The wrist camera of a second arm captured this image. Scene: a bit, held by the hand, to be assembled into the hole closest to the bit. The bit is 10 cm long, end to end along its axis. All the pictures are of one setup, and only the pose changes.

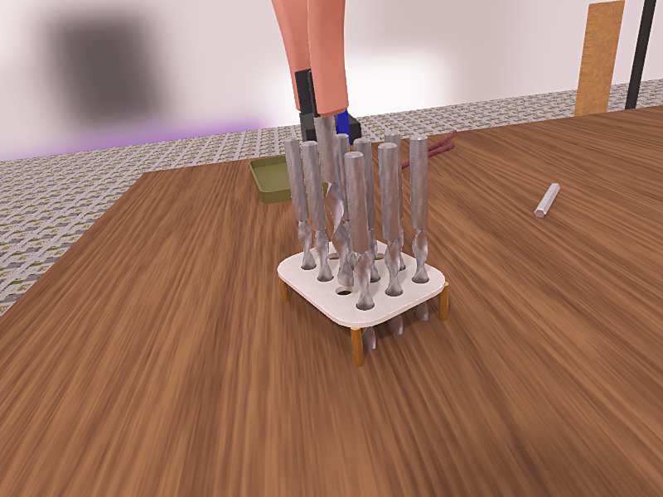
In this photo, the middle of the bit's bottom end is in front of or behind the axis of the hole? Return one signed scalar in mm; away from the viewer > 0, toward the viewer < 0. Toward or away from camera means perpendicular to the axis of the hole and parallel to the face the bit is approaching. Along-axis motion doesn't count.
-8.8
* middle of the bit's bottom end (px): (346, 284)
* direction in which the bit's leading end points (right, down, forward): [0.13, 0.87, 0.48]
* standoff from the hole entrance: 8.7 mm

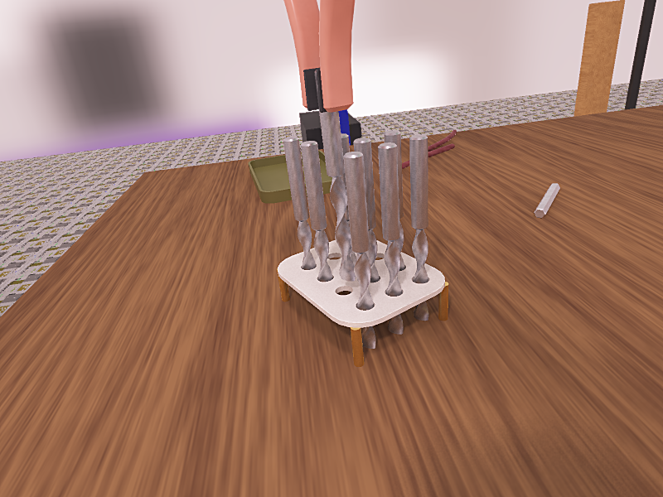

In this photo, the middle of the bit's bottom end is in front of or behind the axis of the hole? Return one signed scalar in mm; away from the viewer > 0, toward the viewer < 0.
-2.3
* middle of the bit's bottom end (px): (348, 279)
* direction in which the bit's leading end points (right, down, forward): [0.12, 0.89, 0.44]
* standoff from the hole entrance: 8.0 mm

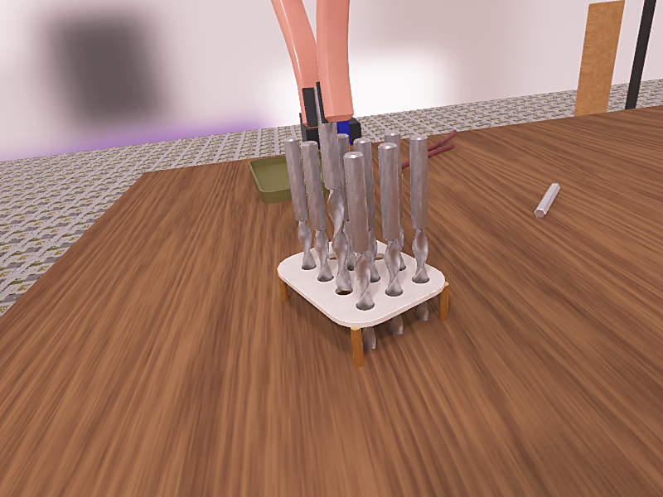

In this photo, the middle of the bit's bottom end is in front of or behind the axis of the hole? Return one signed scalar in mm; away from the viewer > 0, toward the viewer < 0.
0.3
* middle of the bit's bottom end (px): (344, 288)
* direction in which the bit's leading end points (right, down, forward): [0.10, 0.90, 0.43]
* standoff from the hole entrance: 1.2 mm

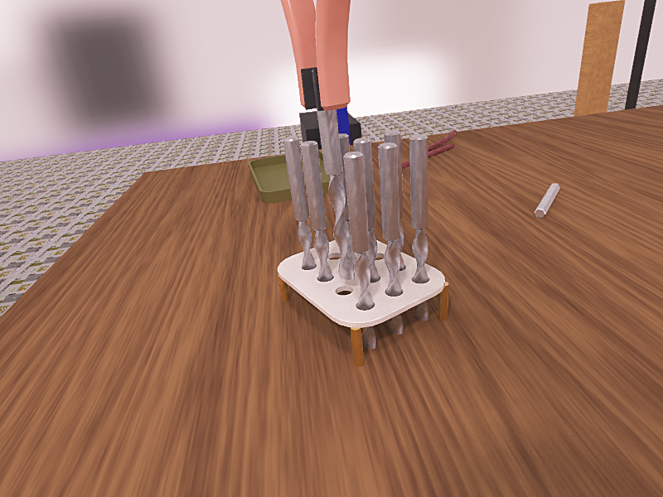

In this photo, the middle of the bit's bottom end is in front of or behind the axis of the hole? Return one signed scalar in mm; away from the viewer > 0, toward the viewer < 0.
-1.5
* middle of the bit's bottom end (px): (347, 277)
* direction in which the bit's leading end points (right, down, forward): [0.12, 0.90, 0.42]
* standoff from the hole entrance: 8.3 mm

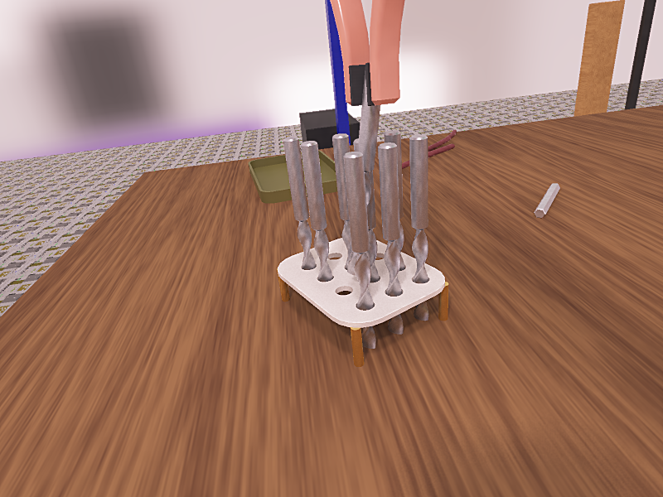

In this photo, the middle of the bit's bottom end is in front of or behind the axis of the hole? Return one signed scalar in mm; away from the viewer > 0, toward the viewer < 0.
1.9
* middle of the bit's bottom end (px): (354, 273)
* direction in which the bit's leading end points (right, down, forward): [-0.06, 0.90, 0.44]
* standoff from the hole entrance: 8.5 mm

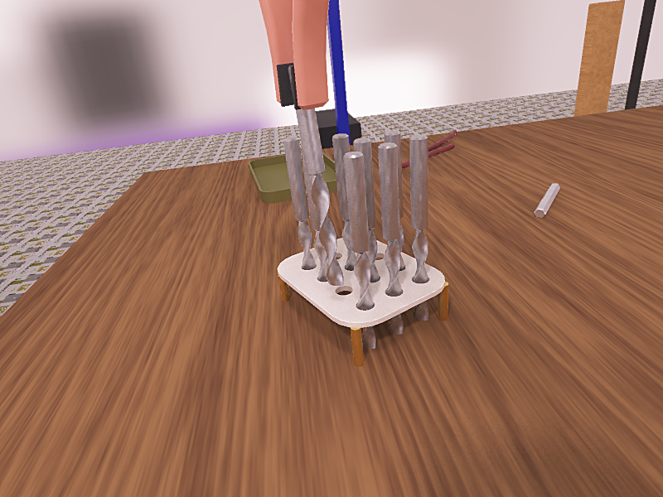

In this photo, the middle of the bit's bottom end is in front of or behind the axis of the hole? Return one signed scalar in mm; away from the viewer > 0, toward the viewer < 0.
-11.3
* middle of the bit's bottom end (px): (336, 284)
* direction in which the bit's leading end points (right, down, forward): [0.16, 0.92, 0.36]
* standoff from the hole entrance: 11.1 mm

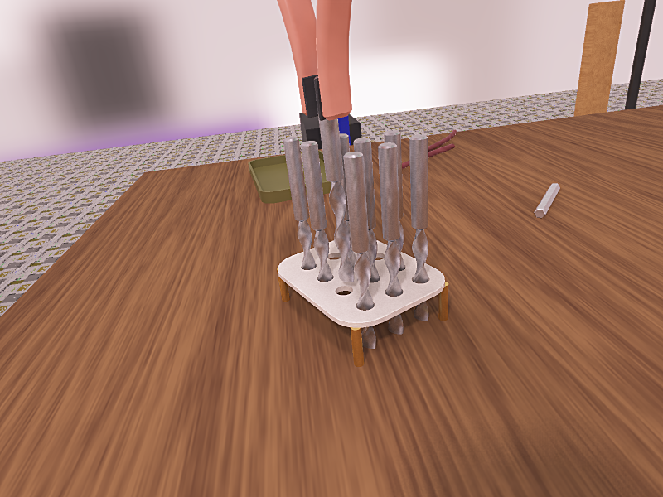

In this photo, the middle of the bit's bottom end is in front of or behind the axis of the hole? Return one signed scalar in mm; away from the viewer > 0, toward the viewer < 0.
1.5
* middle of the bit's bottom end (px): (346, 279)
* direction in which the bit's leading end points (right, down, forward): [0.11, 0.87, 0.47]
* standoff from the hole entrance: 5.3 mm

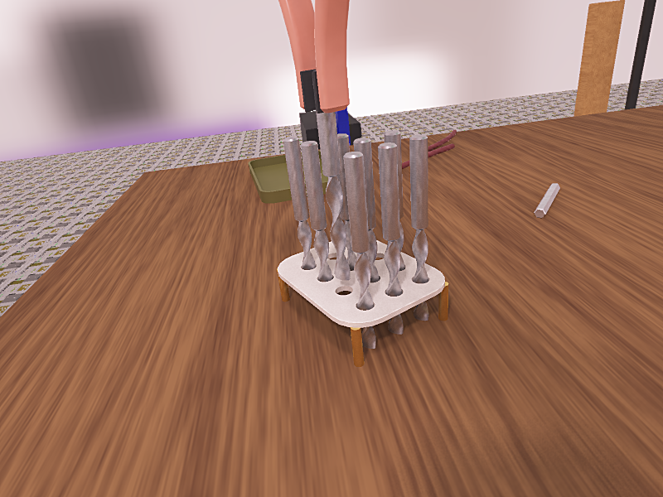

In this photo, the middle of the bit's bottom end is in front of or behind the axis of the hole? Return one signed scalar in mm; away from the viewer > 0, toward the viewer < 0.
0.0
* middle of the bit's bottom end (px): (342, 278)
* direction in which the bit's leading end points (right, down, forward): [0.10, 0.90, 0.43]
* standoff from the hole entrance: 7.4 mm
